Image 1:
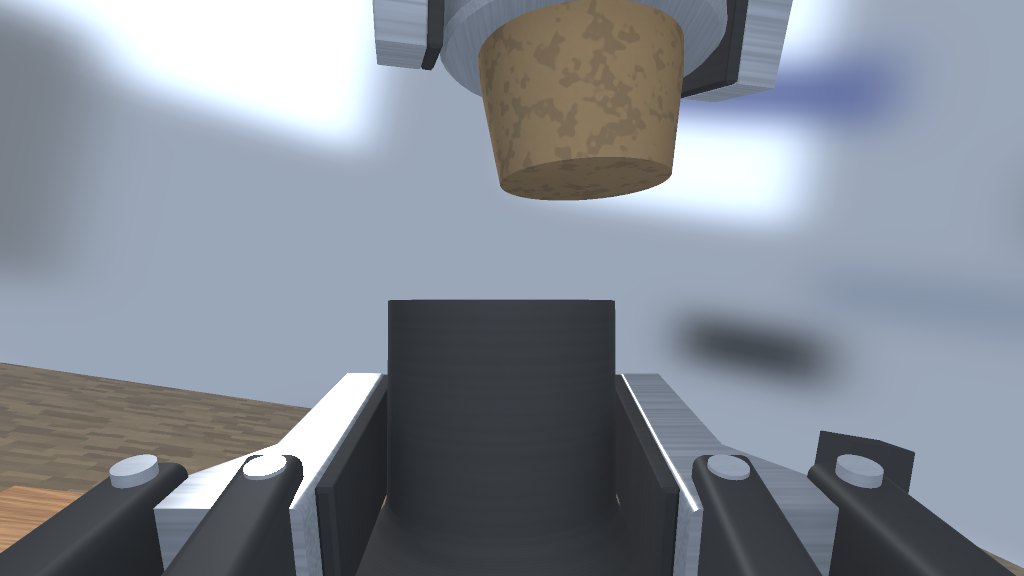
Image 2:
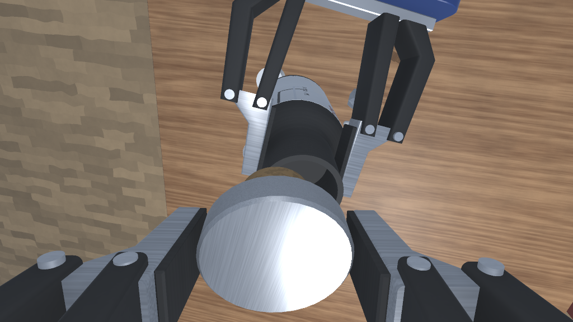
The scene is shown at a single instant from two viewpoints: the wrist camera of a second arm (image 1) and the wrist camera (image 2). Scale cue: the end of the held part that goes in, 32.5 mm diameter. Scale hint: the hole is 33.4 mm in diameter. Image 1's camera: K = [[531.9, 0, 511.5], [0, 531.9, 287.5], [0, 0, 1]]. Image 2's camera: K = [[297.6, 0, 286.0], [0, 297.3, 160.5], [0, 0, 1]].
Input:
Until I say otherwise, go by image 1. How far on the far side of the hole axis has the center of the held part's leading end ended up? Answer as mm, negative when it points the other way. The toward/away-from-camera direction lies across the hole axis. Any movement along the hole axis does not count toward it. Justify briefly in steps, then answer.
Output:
Image 1: leading end at [584, 182], hole at [502, 300]
Image 2: leading end at [275, 197], hole at [301, 193]
Let g be the gap along the axis, d the offset away from image 1's camera, and s the offset to the right in image 1
s ≈ 13.8 mm
In image 1 it looks 19.2 mm out along the axis: 1.0 g - 0.01 d = 19.2
In image 2 it looks 0.8 mm out along the axis: 0.54 g + 0.77 d - 0.34 s = 0.8
Solving: g = 19.1 mm, d = -6.3 mm
Answer: -6.3
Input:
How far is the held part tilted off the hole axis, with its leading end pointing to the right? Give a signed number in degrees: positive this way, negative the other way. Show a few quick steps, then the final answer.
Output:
Leading end at [584, 182]
20 mm back along its center line: [578, 61]
If it were straight, that would be at [583, 60]
The difference has a component of 4.6 px to the left
At about 6.14 px/mm, that's 4.6 / 6.14 = 0.7 mm
Its tail end leans asin(0.7 / 20) = 2° that way, so its leading end points to the right
Answer: 2
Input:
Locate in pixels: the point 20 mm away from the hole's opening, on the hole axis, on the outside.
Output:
[502, 186]
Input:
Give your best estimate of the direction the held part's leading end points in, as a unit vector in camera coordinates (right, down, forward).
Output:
[0.04, 1.00, -0.05]
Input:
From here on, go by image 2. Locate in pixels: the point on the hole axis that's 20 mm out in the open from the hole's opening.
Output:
[304, 220]
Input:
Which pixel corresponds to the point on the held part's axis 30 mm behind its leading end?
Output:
[276, 256]
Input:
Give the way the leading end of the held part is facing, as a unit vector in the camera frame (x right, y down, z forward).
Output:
[-0.04, -0.47, 0.88]
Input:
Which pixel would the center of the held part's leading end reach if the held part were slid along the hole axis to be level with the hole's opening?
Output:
[276, 173]
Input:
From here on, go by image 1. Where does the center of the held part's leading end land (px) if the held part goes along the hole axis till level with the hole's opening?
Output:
[584, 300]
